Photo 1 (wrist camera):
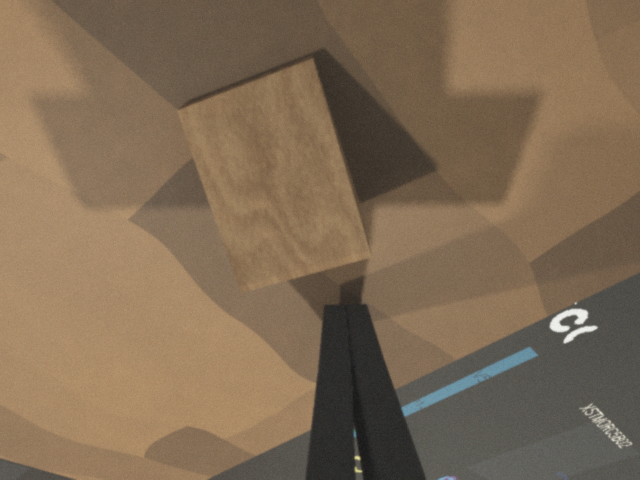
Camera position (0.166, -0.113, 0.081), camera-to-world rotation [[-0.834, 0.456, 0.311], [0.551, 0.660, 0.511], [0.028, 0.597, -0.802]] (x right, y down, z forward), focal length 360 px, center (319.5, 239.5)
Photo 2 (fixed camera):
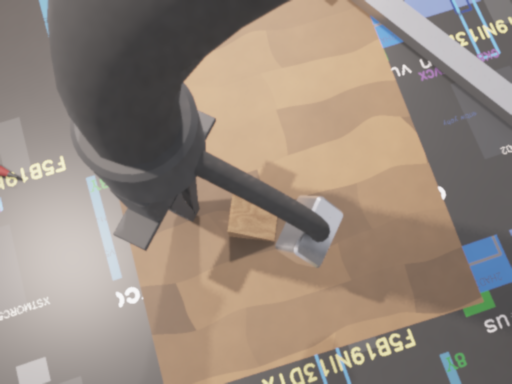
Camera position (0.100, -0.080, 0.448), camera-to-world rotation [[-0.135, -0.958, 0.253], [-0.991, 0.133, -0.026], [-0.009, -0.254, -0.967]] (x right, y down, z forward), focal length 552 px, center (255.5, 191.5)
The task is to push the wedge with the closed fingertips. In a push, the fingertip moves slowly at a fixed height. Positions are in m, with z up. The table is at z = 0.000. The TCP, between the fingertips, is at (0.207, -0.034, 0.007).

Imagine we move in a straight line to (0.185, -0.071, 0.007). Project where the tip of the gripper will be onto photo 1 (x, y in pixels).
(344, 206)

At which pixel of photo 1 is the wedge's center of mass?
(284, 191)

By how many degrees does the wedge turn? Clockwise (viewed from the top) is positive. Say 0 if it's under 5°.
-26
